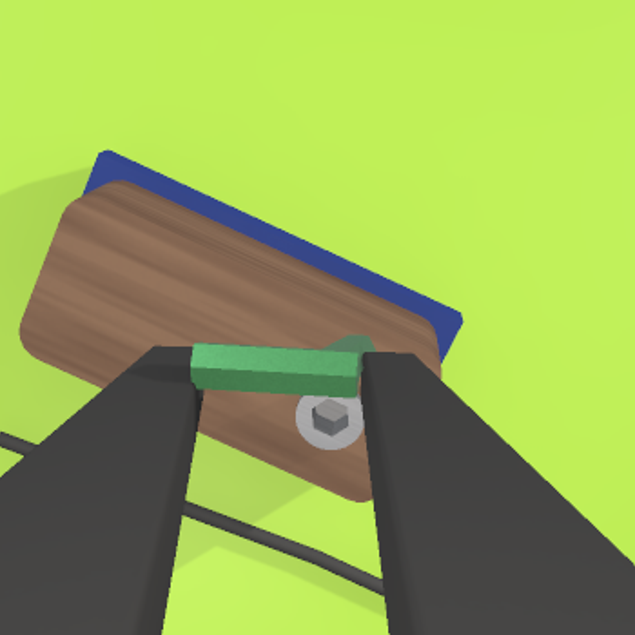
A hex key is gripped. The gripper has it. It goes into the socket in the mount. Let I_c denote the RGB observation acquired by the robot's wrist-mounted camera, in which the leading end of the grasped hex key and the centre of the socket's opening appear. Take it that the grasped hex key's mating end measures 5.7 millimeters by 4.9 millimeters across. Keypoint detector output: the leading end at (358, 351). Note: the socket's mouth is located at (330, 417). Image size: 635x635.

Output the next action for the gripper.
Swing the hex key's tail end 4 degrees right and 13 degrees away from the camera, pivoting on its leading end. Roll it 23 degrees clockwise, as seen from its tail end. Move the hex key 2.9 mm left and 12.6 mm away from the camera. Then slide it straight in.
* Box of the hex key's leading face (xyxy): [340, 334, 376, 368]
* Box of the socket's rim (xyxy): [311, 399, 348, 435]
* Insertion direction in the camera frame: [0.08, -0.28, 0.96]
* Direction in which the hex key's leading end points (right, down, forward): [0.12, -0.06, 0.99]
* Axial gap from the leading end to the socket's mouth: 4.7 mm
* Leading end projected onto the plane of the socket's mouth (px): (359, 342)
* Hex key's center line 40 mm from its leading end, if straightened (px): (348, 449)
